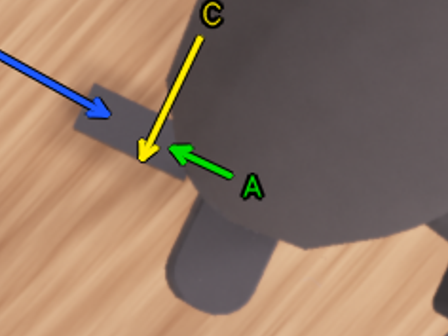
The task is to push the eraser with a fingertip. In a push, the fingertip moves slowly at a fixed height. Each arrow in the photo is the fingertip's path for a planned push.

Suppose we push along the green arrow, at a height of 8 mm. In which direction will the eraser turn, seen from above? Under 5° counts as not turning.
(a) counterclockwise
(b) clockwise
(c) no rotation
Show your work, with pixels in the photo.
The push goes from (229, 175) to (173, 148).
In the photo, it goes mostly left.
The center of mass is at (139, 132).
The push's line passes through the center of mass.
Pushing left, through the center of mass, slides it with almost no turn.
Answer: c
